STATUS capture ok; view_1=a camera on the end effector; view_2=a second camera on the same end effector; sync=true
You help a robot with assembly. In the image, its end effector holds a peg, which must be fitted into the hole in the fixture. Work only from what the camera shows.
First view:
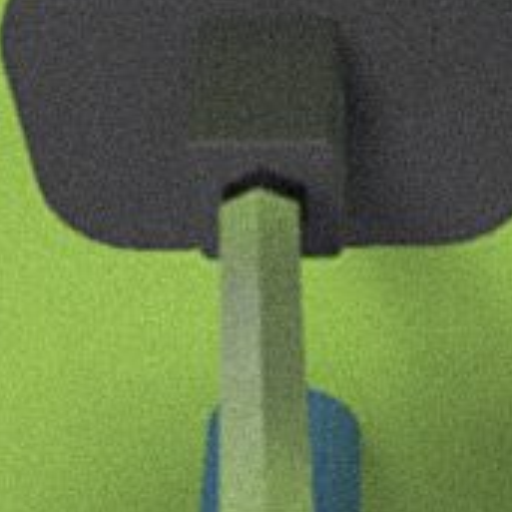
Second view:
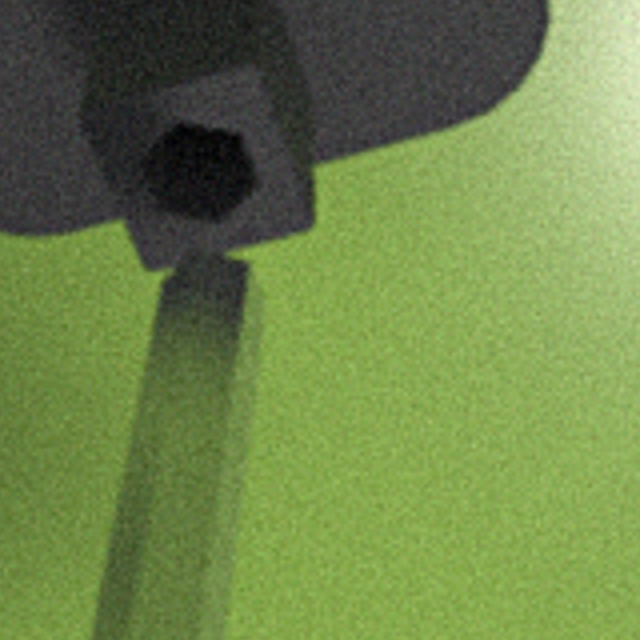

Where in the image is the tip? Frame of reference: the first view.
(260, 221)

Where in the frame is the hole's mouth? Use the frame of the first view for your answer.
(265, 205)

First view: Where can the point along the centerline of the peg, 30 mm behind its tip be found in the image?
(266, 485)

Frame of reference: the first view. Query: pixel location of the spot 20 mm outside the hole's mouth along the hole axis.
(254, 359)

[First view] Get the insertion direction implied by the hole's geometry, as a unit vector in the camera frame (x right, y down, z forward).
[0.00, -0.79, 0.61]

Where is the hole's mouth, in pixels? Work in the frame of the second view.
(198, 173)

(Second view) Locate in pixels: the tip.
(214, 291)

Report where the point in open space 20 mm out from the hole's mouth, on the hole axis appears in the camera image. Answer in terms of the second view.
(187, 325)

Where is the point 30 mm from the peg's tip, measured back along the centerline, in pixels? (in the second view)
(168, 571)

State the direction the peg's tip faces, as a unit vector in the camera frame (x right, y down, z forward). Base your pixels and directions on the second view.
[0.10, -0.63, 0.77]

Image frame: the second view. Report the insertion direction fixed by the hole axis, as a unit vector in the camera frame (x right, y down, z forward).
[0.04, -0.61, 0.79]

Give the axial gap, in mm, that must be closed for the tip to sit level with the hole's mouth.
8.1 mm

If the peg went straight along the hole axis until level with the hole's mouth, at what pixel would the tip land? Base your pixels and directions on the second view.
(217, 232)

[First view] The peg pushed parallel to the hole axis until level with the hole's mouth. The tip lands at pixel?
(264, 162)

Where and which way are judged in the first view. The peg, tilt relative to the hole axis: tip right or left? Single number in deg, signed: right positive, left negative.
-3.9

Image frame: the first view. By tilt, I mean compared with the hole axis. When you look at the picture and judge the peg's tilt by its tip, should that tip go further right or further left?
The tip should go further right.

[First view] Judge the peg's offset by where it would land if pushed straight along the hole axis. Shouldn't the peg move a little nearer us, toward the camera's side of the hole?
No

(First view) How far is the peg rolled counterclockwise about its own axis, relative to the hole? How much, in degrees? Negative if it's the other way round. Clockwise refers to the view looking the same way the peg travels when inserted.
-1.4

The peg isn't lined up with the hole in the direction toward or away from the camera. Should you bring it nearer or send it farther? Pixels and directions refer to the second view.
Nearer

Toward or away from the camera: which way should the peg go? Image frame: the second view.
Toward the camera

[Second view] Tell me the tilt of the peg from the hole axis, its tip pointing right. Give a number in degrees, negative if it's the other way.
3.6

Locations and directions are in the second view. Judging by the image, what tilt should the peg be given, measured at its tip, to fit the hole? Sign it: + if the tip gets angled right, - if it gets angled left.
-3.6°
